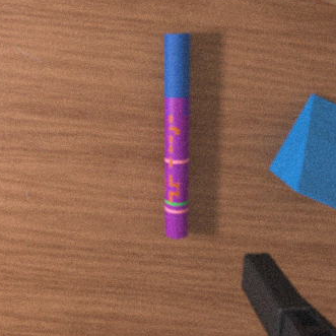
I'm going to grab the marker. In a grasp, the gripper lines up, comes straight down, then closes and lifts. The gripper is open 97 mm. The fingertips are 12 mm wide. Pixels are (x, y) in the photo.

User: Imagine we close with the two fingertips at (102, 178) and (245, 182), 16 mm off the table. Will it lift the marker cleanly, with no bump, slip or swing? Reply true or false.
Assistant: false
